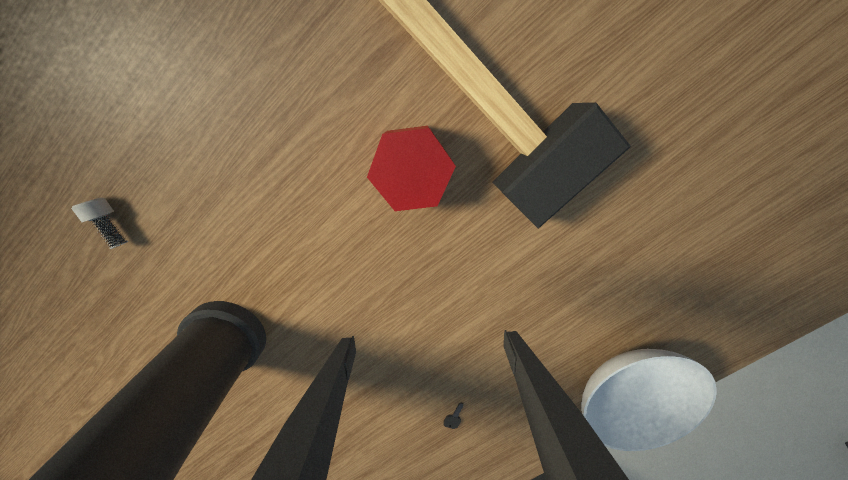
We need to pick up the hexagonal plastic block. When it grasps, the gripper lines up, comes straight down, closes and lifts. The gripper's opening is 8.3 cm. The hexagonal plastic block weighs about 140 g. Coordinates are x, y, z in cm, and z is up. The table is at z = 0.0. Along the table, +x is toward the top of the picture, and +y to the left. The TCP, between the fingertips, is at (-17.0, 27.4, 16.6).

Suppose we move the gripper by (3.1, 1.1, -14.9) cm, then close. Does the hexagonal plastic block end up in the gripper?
No

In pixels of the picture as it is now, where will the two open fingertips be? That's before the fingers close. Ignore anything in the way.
(370, 211) and (457, 207)
